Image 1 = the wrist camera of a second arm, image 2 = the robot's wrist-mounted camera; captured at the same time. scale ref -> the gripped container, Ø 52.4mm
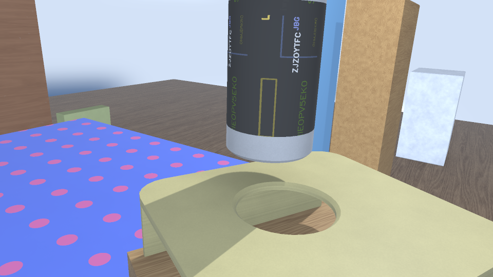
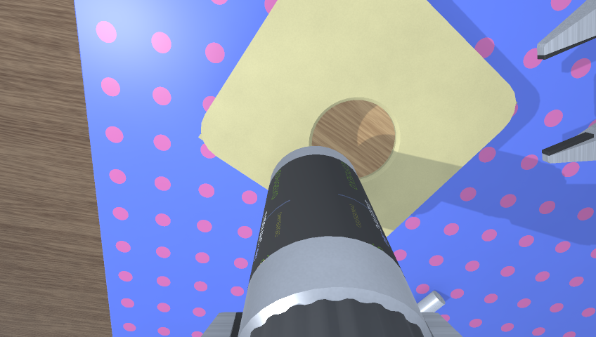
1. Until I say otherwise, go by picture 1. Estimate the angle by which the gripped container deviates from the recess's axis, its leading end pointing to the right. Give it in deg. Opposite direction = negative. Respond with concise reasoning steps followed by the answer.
Leading end at [268, 148]
50 mm back along its center line: [273, 65]
If it were straight, that would be at [273, 65]
The difference has a component of 0.0 px to the right
At about 1.76 px/mm, that's 0.0 / 1.76 = 0.0 mm
Its back end leans asin(0.0 / 50) = 0° that way
Final answer: 0
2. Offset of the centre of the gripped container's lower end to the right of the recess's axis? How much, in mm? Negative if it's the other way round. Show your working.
Leading end at [268, 148], recess at [285, 204]
Gap along the axis ≈ 20.6 mm
Pushed straight in, it lands at [267, 179]
Its miss has a component of 20.2 px to the left
Scale that way ≈ 1.71 px/mm
Offset = 20.2 / 1.71 = 11.8 mm
Final answer: -11.8
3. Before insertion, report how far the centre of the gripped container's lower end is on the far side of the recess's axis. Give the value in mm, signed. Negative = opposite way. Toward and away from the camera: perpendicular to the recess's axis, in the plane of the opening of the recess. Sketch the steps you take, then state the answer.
Picture 1: leading end at [268, 148], recess at [285, 204]
Picture 2: leading end at [313, 186], recess at [354, 143]
Let g be the gap along the axis, d the offset away from picture 1's camera, and s the offset to the right in picture 1
s ≈ -11.8 mm
In picture 1 it looks 32.7 mm out along the axis: 0.88 g + 0.47 d + 0.02 s = 32.7
In picture 2 it looks -33.3 mm across the axis (right is positive): -0.96 d + 0.28 s = -33.3
Solving: g = 20.7 mm, d = 31.2 mm
Final answer: 31.2
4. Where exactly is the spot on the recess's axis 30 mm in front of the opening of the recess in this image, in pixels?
[289, 152]
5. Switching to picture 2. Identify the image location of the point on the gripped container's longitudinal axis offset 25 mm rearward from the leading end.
[316, 208]
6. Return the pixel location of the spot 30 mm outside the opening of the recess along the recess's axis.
[364, 160]
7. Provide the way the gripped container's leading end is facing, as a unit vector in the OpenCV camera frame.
[0.00, -0.40, 0.92]
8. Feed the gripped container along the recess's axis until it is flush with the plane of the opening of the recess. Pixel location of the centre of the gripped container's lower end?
[312, 172]
